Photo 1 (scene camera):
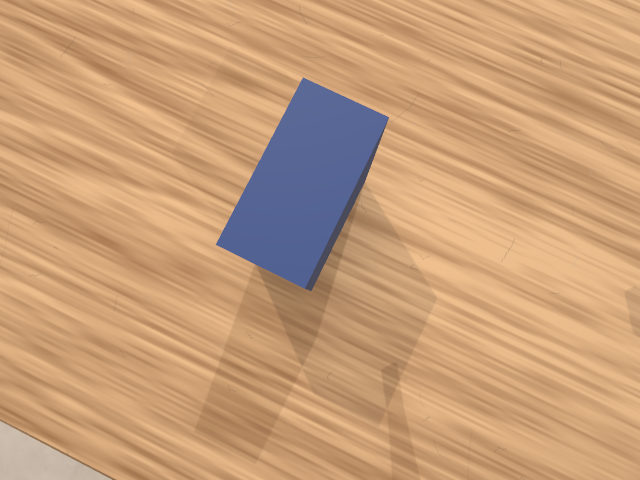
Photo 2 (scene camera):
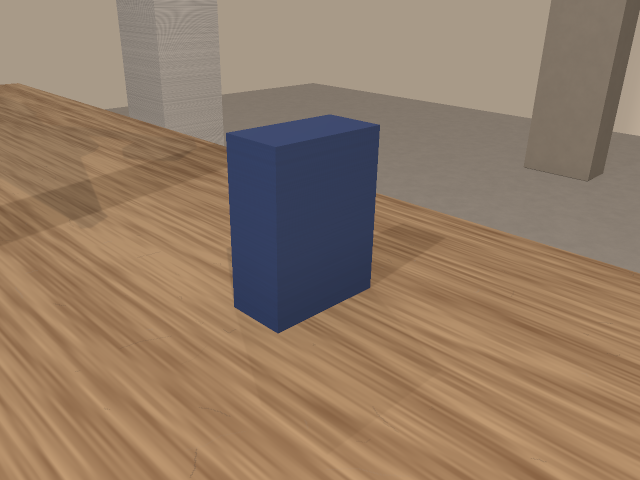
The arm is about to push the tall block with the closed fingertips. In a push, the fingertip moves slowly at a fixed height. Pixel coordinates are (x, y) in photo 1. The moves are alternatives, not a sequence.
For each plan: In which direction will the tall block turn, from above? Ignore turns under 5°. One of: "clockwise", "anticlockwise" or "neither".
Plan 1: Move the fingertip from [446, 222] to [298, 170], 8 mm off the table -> anticlockwise
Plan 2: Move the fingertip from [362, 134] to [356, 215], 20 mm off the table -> clockwise
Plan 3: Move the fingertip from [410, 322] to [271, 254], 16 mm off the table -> clockwise
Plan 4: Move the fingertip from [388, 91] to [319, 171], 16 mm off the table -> anticlockwise
